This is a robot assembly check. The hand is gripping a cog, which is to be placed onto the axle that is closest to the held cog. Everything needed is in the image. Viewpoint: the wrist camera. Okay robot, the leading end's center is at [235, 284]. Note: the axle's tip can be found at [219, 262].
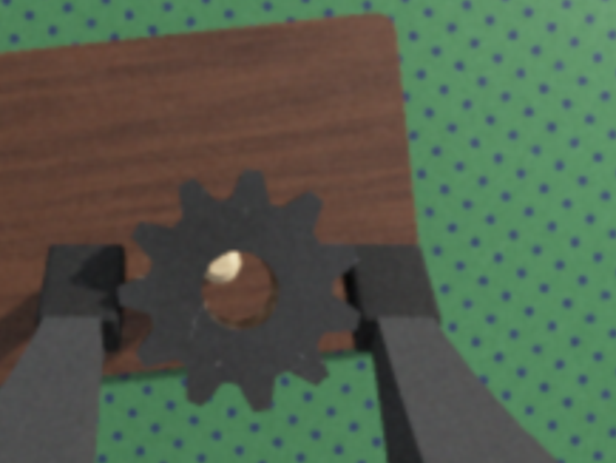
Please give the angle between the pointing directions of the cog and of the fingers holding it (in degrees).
40

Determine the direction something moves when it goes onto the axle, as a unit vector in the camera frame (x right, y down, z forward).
[0.00, -0.01, 1.00]

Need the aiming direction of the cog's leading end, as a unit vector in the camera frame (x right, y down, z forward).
[0.00, -0.01, 1.00]

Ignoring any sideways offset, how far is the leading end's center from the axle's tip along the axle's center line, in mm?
Can't tell exactly when looking along the axis: roughly 82 to 105 mm. A look from the side would help.

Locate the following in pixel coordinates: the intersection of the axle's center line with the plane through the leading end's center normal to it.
[235, 284]

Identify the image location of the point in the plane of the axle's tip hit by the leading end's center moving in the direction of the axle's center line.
[219, 263]

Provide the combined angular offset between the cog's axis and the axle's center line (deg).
0
